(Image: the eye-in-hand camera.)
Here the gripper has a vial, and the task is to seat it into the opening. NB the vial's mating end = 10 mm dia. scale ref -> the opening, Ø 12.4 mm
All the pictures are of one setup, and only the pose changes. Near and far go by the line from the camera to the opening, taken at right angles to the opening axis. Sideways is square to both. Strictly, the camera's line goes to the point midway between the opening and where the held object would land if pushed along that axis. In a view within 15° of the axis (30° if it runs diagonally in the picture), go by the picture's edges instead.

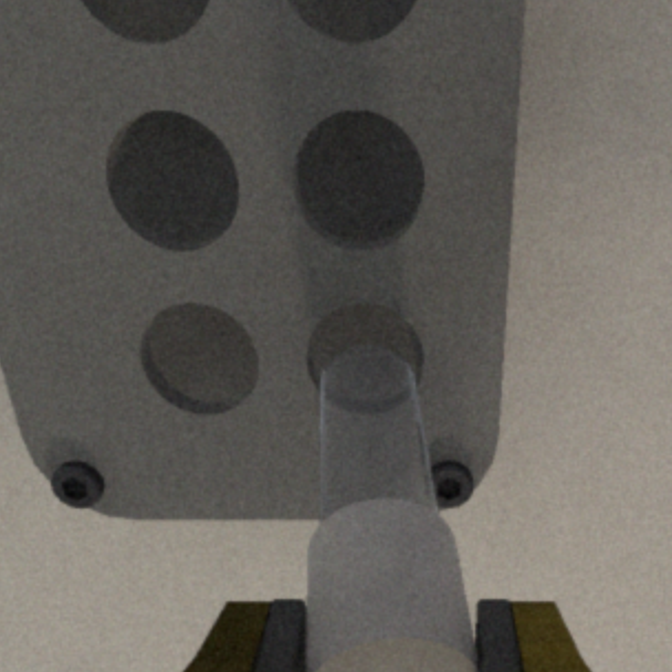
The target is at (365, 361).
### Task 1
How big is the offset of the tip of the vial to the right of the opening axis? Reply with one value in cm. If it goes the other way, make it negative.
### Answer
0.06
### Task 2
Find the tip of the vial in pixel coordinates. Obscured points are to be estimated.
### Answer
(367, 383)

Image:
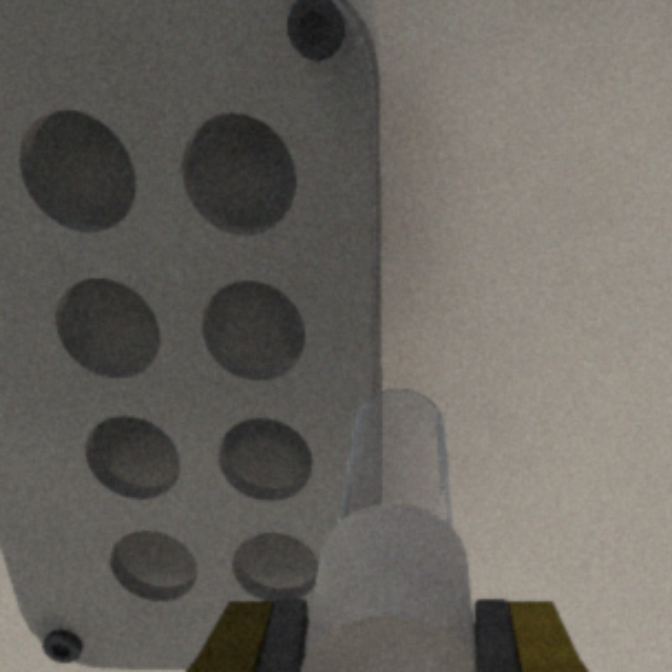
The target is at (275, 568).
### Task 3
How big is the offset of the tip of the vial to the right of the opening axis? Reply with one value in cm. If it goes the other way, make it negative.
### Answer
1.20
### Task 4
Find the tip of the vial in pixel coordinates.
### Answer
(399, 427)

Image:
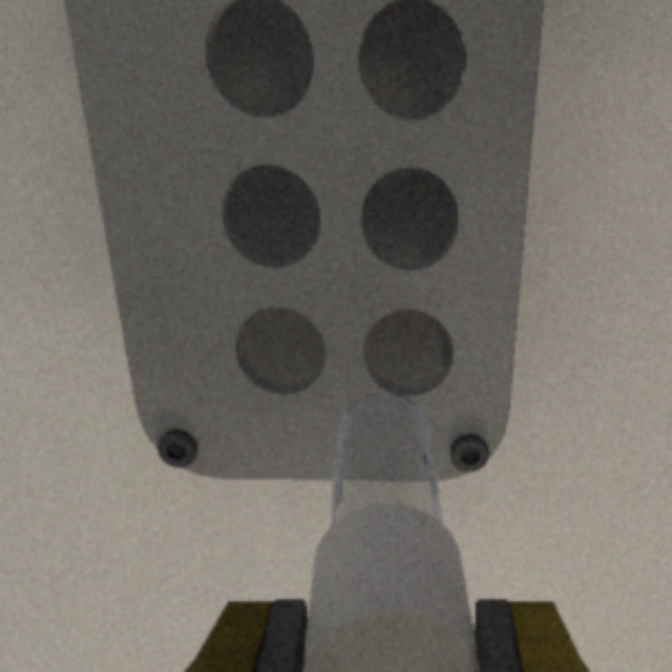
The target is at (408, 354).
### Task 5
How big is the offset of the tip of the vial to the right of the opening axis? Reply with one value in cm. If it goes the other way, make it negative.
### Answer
-0.25
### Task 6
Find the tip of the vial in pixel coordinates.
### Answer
(383, 432)

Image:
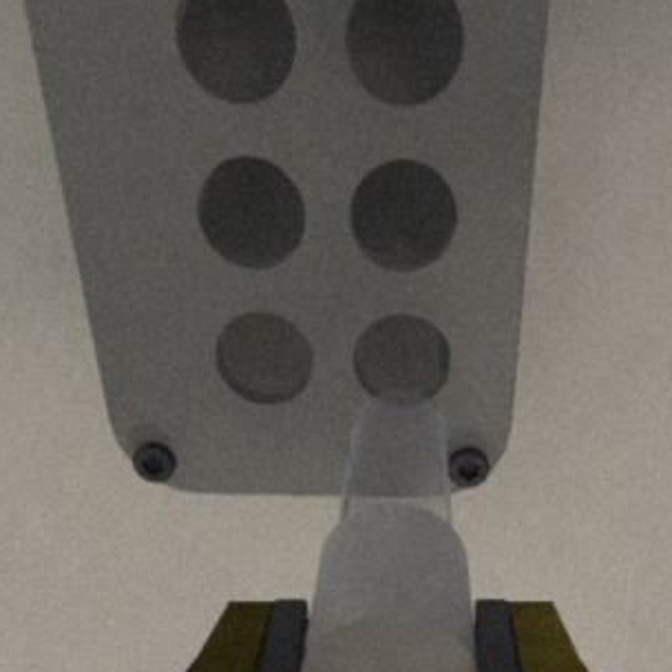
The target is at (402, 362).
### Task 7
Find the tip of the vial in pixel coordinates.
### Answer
(399, 427)

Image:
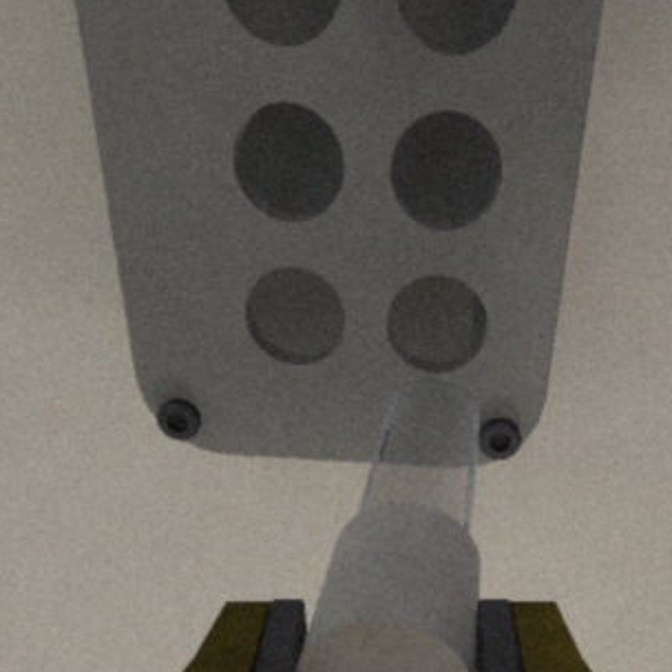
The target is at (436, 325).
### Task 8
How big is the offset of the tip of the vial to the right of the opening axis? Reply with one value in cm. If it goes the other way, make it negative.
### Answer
0.03
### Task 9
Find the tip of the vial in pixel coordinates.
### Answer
(433, 417)

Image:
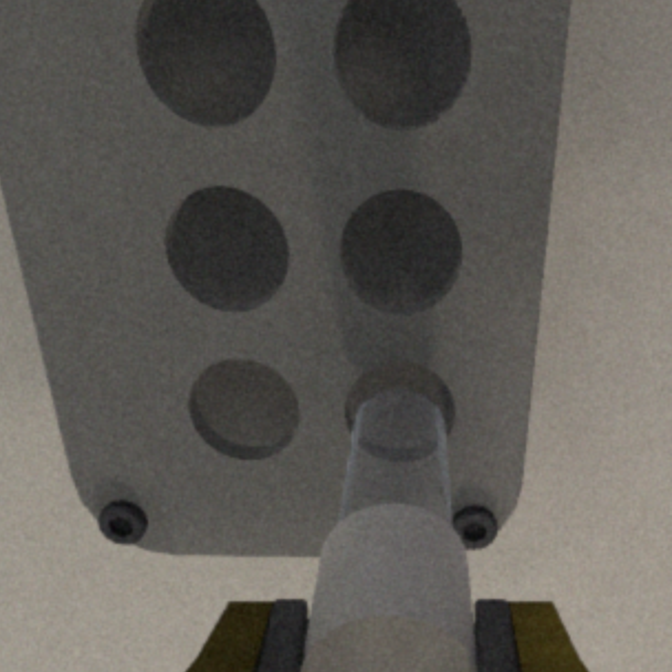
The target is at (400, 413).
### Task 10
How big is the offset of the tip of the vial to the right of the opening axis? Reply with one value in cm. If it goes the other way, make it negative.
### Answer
0.00
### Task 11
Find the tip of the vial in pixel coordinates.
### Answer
(399, 427)

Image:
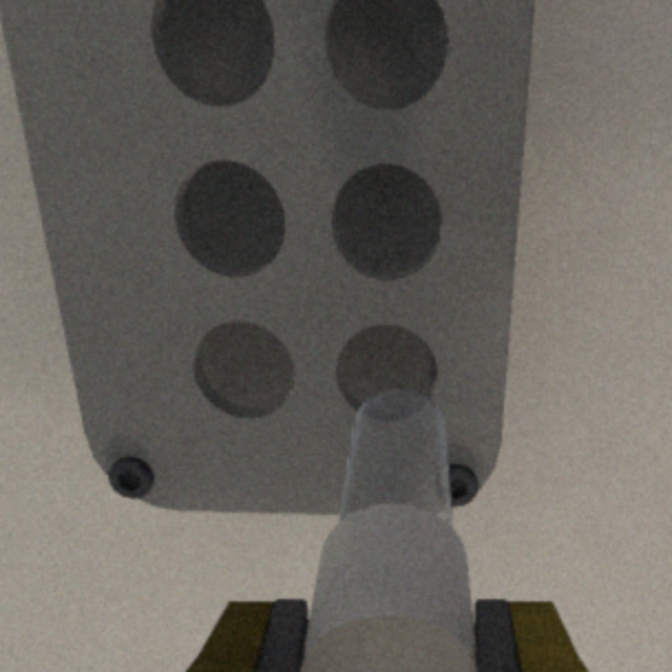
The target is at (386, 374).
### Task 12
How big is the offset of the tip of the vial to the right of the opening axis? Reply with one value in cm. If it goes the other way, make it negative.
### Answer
0.21
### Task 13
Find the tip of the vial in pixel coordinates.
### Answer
(399, 427)

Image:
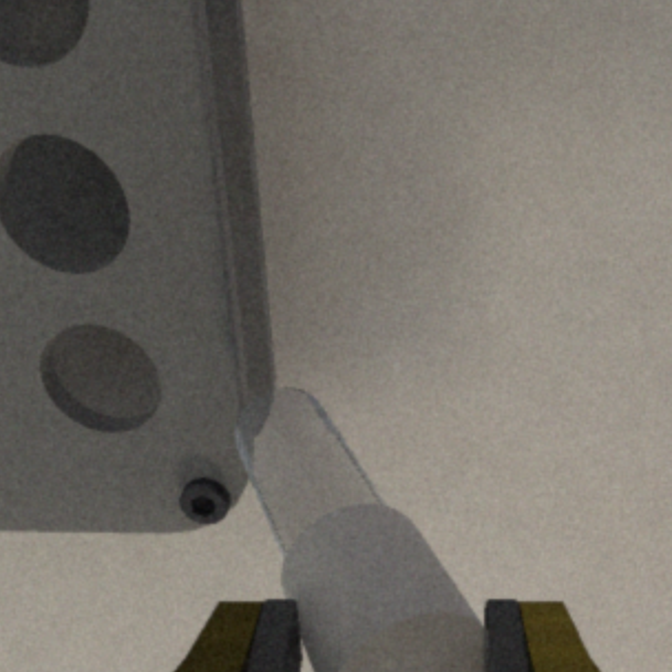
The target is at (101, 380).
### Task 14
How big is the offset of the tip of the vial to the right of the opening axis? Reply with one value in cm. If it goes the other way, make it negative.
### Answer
1.82
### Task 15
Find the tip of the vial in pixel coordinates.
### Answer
(280, 427)
